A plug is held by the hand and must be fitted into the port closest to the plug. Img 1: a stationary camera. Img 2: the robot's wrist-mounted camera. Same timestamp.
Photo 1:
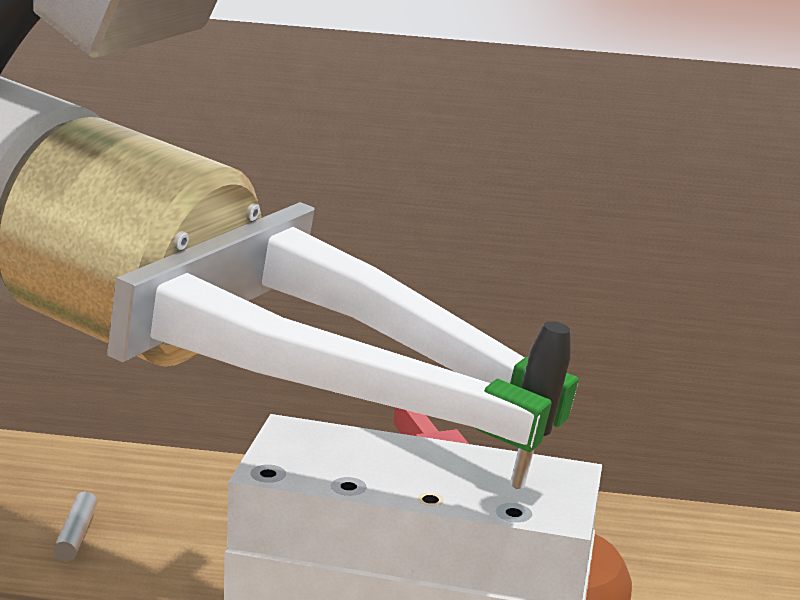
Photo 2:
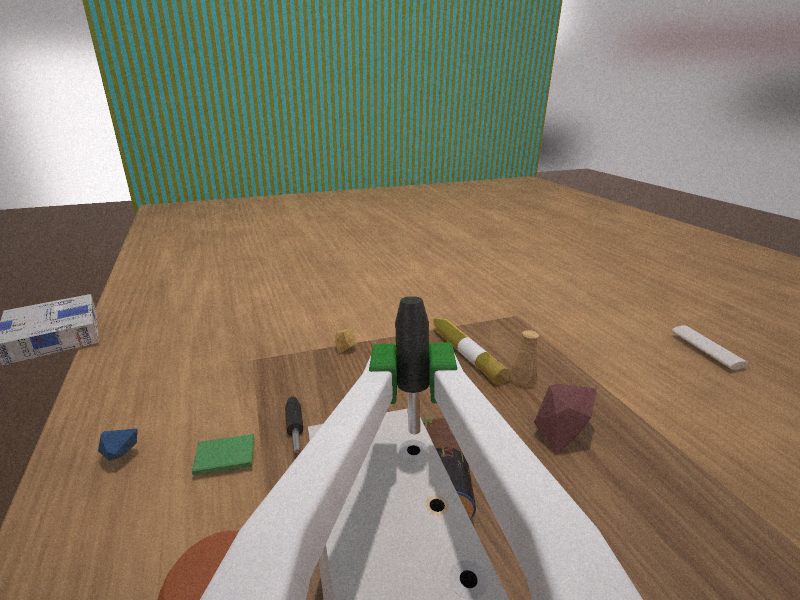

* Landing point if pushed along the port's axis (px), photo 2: [413, 450]
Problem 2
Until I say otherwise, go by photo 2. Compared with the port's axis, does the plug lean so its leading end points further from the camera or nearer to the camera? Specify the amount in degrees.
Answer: 6 degrees nearer
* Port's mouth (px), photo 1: [514, 512]
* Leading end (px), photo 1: [516, 486]
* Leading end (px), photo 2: [414, 432]
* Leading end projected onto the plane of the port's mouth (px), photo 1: [514, 512]
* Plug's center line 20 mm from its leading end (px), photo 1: [533, 419]
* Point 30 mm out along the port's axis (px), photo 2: [416, 377]
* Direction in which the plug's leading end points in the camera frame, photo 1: [-0.18, 0.90, 0.40]
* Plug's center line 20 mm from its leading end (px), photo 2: [413, 378]
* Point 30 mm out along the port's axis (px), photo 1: [525, 410]
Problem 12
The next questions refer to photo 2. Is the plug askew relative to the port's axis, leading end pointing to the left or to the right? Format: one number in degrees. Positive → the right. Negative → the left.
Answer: 3
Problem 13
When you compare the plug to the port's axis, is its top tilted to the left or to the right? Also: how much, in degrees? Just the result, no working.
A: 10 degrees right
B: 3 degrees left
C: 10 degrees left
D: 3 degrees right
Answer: B
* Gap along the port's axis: 8.0 mm
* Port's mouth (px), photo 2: [413, 450]
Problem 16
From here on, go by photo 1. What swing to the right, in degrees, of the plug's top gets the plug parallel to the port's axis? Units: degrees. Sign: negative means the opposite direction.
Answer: -7
